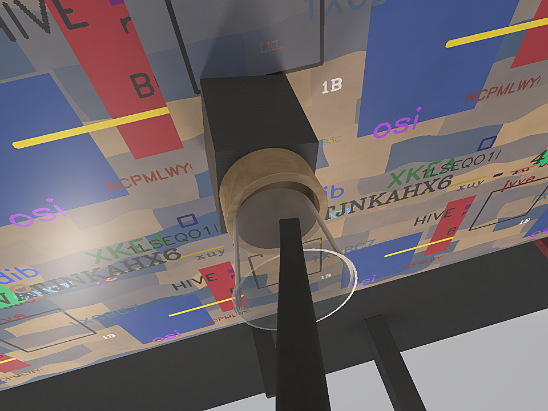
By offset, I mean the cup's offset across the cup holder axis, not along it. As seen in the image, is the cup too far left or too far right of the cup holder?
Too far left
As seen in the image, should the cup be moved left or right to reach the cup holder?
Right
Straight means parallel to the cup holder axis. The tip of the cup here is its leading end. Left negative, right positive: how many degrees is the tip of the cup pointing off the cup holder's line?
3.2°
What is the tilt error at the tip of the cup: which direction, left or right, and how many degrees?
Right, 3.2°
